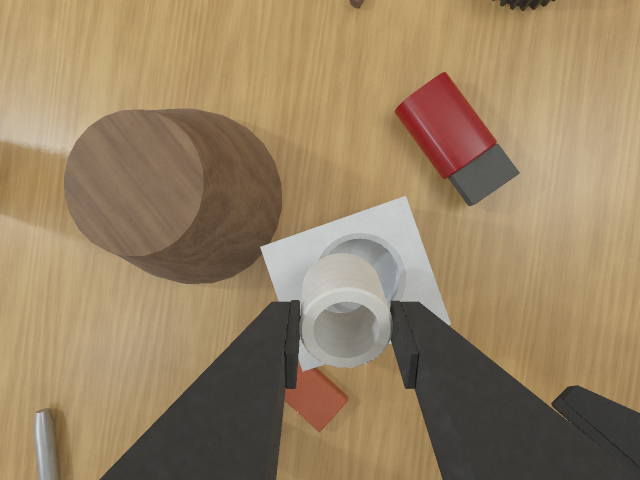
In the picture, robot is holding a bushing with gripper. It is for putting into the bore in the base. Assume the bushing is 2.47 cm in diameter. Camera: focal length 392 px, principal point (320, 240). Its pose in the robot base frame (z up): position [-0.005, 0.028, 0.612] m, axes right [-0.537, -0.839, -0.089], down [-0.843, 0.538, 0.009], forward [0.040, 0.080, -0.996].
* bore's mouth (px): (359, 278)
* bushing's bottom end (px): (341, 289)
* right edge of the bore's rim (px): (400, 278)
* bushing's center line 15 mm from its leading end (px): (344, 314)
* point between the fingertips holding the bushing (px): (344, 315)
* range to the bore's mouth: 13.8 cm
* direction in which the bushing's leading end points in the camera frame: [-0.01, -0.35, 0.94]
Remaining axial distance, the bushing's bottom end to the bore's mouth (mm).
Hard to tell when looking along the axis: roughly 3 to 18 mm. A side view would help.
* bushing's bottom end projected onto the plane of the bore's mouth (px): (342, 284)
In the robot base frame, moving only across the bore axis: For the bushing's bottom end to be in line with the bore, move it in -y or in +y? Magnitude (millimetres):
6 mm -y
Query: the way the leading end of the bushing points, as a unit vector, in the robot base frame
[0.34, -0.11, -0.94]
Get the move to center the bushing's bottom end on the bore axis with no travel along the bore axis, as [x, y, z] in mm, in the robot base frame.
[-1.4, -6.2, 0.0]
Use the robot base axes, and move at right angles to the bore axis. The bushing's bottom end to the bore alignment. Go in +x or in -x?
-x
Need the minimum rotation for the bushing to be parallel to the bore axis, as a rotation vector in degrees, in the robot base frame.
[6, 20, 0]
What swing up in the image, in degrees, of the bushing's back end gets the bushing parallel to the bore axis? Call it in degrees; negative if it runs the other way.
20
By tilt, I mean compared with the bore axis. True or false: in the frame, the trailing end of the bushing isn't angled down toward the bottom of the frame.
False
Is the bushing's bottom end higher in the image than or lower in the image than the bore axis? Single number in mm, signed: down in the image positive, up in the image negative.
2
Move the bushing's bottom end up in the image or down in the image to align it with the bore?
up
